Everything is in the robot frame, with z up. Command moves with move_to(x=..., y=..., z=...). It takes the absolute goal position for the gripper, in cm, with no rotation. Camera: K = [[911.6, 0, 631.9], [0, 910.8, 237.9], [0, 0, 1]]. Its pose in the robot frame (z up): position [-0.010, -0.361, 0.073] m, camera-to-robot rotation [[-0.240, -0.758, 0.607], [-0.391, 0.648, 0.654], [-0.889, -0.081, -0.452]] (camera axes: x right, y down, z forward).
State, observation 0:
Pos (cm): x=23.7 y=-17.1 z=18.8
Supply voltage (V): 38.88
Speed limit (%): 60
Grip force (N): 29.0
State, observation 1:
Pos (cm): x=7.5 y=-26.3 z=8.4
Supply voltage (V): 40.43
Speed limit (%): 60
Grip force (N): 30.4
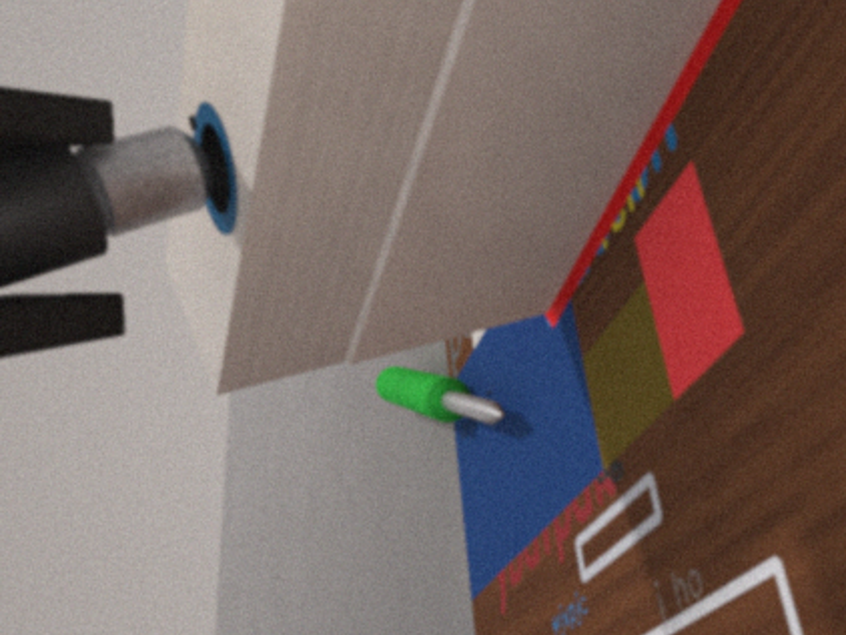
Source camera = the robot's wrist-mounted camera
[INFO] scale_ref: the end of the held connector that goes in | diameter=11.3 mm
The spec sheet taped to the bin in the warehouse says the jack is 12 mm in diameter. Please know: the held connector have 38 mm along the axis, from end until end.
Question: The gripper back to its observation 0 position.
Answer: move_to(x=23.7, y=-17.1, z=18.8)

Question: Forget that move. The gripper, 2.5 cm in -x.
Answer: move_to(x=5.0, y=-26.3, z=8.4)

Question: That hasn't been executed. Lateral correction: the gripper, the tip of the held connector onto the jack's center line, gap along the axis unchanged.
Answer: move_to(x=7.4, y=-26.3, z=8.4)
